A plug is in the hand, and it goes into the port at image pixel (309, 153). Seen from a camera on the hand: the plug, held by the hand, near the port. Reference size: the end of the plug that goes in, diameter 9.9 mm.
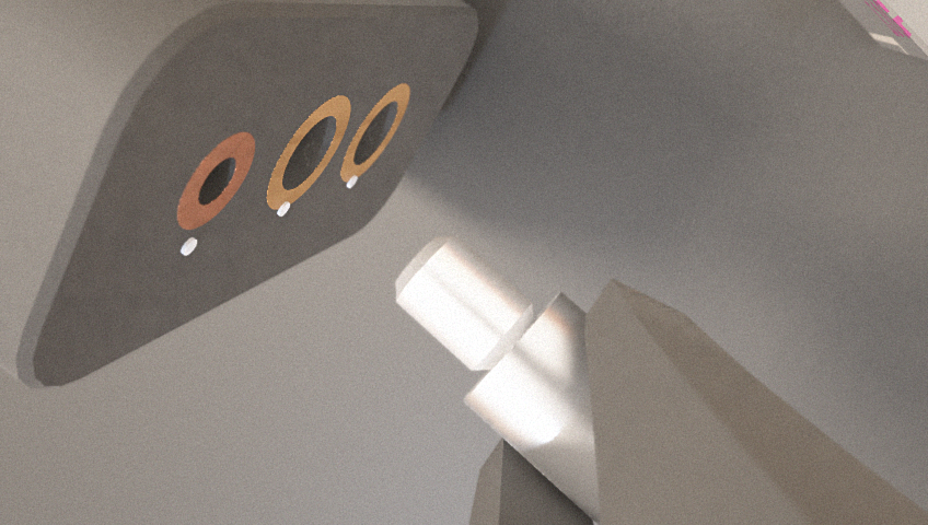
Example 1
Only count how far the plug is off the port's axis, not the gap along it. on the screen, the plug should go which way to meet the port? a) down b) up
b
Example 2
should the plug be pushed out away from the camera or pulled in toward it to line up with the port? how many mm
pushed out away from the camera, 8.1 mm
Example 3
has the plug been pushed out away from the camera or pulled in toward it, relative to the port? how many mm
pulled in toward the camera, 8.1 mm
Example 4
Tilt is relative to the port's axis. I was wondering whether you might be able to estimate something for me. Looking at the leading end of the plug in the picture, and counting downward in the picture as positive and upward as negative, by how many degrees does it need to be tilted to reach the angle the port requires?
+8°
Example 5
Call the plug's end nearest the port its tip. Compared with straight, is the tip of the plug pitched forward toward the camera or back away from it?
The tip is pitched forward toward the camera.
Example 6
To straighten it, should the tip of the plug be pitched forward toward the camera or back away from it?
The tip should be pitched back away from the camera.
